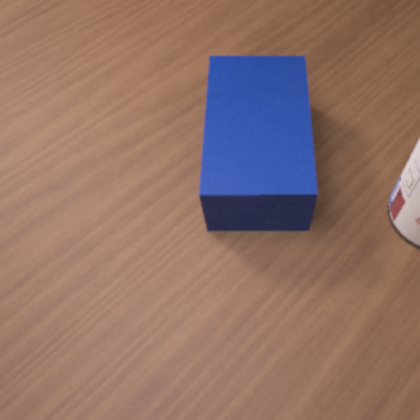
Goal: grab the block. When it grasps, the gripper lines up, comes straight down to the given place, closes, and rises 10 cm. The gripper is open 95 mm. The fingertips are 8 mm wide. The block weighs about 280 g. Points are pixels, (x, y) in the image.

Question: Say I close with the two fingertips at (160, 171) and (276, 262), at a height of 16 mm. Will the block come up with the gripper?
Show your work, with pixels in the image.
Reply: Way in: clear.
The fingers overlap it by 30 mm from their tips.
They meet a corner or a slope.
That's too steep for friction to hold.
Answer: No.
